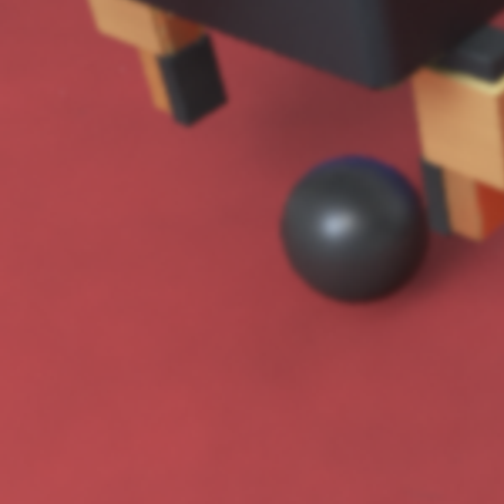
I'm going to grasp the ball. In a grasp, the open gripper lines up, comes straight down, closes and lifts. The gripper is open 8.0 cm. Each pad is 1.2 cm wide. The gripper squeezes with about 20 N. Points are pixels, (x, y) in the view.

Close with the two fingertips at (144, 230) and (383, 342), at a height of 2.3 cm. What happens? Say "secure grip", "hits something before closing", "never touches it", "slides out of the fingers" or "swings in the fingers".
never touches it
